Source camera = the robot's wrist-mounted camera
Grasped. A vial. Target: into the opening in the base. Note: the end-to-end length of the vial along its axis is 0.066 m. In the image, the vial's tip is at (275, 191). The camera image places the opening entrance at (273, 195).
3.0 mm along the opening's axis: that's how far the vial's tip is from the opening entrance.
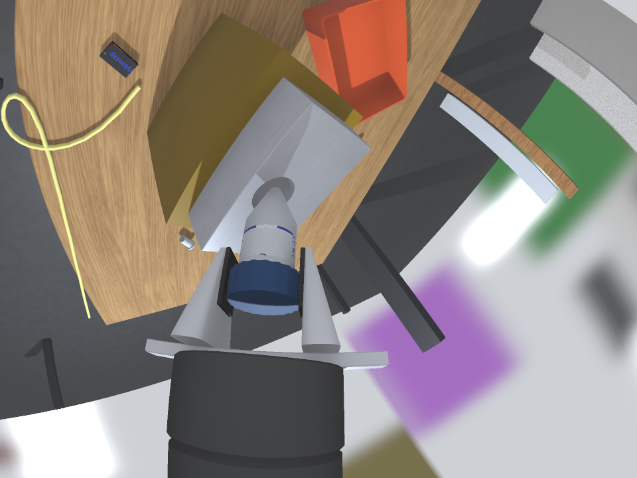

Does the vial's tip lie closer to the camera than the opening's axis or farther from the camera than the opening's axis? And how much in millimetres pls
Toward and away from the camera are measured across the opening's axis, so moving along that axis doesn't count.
Closer, 6 mm

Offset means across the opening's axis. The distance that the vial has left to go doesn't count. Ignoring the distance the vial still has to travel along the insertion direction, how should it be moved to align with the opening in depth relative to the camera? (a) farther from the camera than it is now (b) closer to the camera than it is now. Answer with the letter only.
a

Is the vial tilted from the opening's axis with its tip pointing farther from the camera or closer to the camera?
Farther

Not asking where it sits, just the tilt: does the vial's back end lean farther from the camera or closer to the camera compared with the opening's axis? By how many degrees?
Closer, 11°

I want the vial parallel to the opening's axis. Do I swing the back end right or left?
Right
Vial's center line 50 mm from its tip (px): (266, 272)
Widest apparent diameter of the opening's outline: 47 px
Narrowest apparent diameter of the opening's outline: 29 px
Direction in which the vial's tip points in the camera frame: [0.00, -0.83, 0.55]
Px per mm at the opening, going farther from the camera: 1.0
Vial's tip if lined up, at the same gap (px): (275, 198)
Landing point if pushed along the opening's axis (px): (273, 187)
